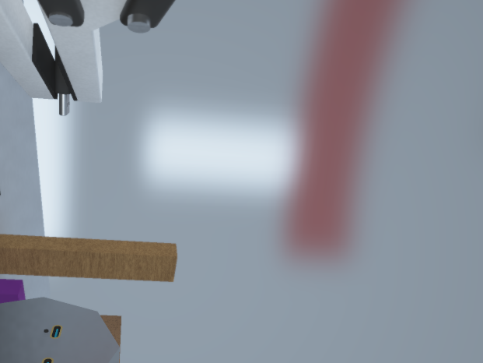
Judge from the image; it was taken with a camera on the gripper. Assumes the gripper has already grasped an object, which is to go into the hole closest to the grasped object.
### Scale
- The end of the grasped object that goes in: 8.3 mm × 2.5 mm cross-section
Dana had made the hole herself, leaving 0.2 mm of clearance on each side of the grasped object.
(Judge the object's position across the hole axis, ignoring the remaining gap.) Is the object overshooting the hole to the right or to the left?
right
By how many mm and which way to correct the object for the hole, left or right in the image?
4 mm left
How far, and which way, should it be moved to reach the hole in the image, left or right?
4 mm left
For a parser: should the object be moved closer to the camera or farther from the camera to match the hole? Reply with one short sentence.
It should be moved farther from the camera.
